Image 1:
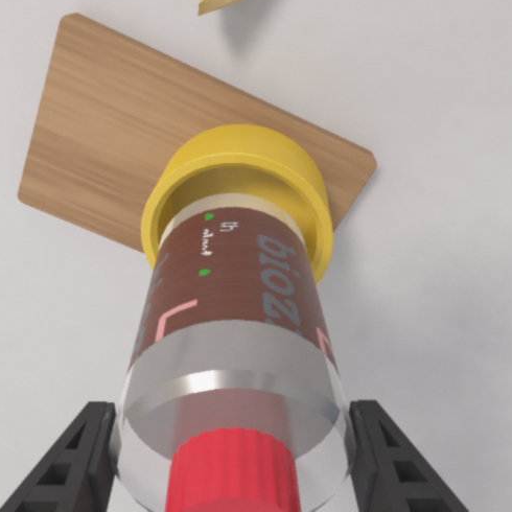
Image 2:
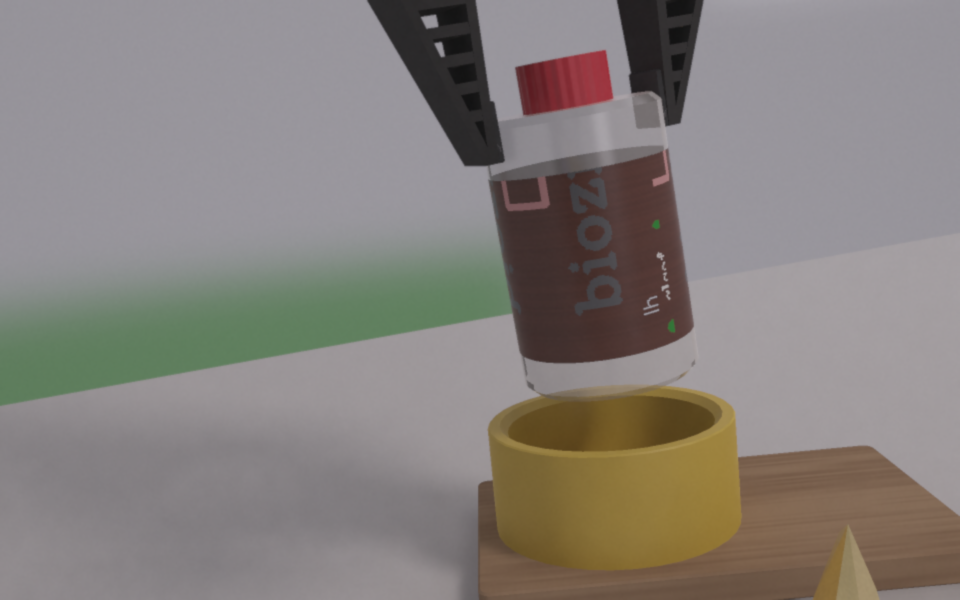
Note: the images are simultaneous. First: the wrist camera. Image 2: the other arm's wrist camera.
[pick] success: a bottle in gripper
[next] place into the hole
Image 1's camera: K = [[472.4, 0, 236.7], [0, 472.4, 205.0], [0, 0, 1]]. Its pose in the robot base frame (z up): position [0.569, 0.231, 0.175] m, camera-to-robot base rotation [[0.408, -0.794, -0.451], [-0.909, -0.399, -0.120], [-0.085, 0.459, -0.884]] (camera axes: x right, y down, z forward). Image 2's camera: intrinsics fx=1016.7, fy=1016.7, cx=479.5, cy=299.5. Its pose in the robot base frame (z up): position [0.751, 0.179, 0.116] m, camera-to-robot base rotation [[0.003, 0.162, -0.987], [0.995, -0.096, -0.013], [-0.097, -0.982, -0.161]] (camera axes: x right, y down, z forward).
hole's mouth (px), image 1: (235, 243)
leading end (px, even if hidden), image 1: (232, 255)
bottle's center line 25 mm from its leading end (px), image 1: (232, 306)
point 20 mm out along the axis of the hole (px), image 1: (229, 278)
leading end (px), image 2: (611, 374)
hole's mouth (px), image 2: (609, 416)
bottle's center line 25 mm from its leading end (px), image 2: (596, 282)
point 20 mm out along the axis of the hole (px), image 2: (603, 343)
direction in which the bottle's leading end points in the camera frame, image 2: [0.18, 0.96, 0.20]
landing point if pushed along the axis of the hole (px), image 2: (615, 418)
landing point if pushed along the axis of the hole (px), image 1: (235, 235)

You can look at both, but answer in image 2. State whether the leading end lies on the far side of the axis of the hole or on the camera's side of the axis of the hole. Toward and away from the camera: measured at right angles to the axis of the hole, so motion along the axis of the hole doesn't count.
camera's side

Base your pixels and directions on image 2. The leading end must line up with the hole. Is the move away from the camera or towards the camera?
away

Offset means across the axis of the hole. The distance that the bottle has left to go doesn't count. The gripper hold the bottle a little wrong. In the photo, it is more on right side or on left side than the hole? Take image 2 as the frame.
Right side

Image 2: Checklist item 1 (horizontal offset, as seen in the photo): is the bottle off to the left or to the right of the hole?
Right

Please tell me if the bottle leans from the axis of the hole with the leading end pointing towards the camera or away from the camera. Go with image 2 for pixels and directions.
away

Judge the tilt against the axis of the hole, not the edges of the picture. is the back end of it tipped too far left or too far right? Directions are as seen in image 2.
left
